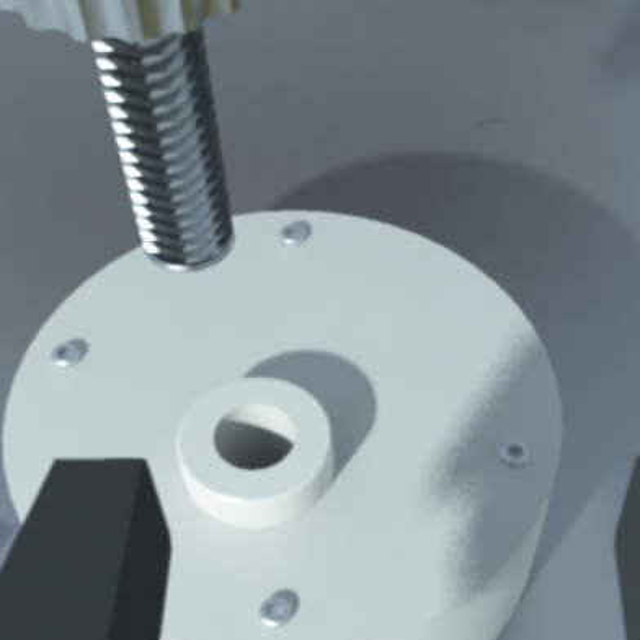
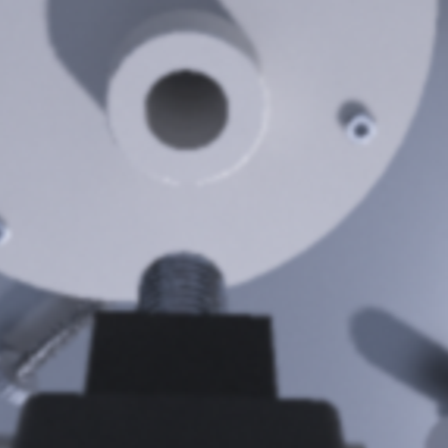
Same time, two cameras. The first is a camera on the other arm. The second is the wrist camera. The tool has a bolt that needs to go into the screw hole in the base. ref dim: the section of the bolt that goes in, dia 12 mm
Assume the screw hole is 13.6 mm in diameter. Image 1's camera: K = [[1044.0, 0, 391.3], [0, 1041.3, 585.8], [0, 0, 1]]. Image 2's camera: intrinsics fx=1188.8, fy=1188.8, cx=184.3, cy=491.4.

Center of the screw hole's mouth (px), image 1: [254, 436]
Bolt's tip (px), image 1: [188, 241]
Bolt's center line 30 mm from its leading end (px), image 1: [143, 16]
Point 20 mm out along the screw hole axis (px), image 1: [240, 355]
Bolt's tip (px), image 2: [182, 287]
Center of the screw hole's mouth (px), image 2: [186, 111]
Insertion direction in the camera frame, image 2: [0.01, -0.68, 0.73]
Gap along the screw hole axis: 43 mm
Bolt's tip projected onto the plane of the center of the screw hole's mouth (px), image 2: [186, 135]
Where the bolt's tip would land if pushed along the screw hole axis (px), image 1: [230, 443]
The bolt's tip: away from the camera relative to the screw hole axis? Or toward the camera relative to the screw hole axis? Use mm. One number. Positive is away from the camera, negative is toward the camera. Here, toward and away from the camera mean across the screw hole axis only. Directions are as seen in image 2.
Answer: 4
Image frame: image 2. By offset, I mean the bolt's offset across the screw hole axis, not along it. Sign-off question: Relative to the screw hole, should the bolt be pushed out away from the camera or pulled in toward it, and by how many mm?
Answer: In toward the camera, 4 mm
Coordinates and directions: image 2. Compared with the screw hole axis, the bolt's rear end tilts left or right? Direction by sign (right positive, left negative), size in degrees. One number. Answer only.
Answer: 0
